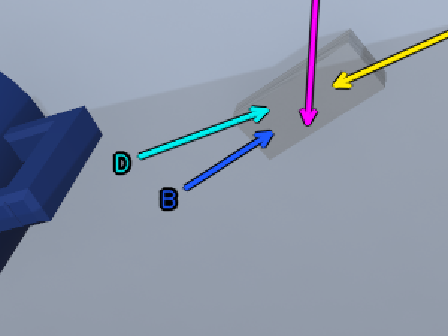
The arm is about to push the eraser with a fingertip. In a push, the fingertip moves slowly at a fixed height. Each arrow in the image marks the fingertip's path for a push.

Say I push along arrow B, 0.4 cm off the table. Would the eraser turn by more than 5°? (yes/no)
no
